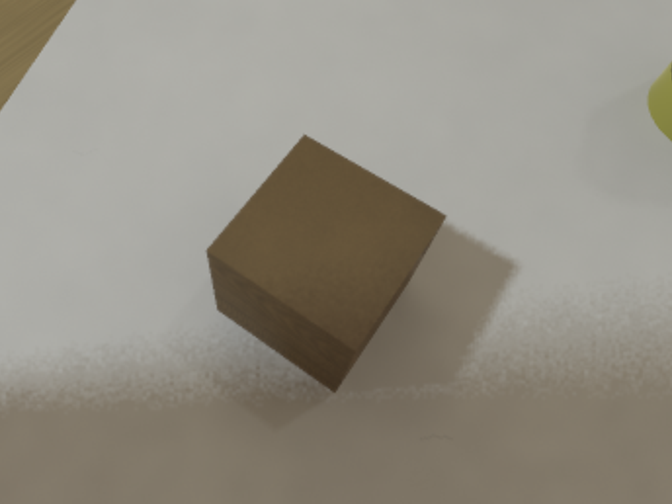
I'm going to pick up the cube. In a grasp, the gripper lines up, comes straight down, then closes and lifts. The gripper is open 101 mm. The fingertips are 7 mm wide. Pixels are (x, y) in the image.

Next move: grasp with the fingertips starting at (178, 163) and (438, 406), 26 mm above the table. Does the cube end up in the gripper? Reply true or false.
true
